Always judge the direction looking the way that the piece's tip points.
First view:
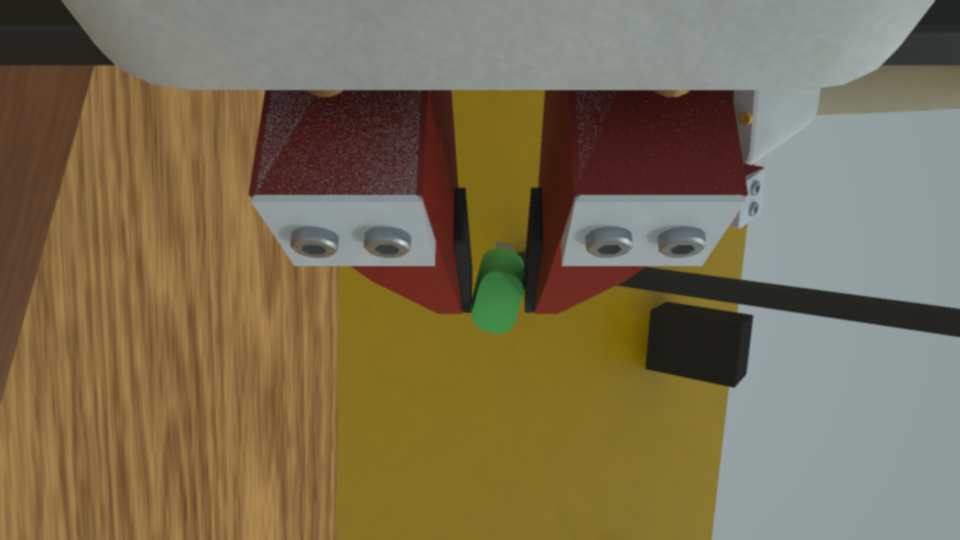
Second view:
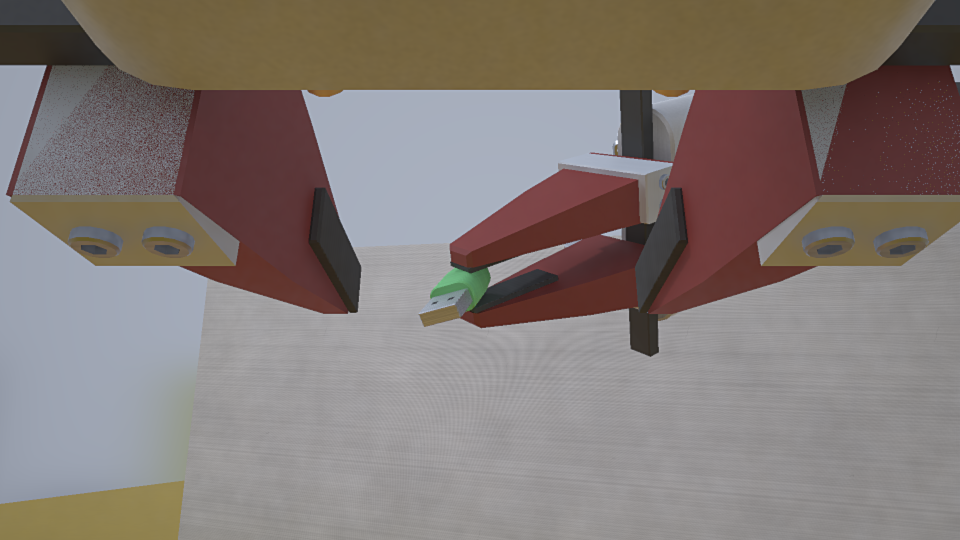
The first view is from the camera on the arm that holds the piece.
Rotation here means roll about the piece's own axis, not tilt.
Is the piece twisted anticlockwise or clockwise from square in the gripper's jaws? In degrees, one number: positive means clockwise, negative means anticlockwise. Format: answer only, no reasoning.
15

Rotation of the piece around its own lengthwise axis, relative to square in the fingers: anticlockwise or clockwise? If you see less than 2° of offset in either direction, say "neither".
clockwise
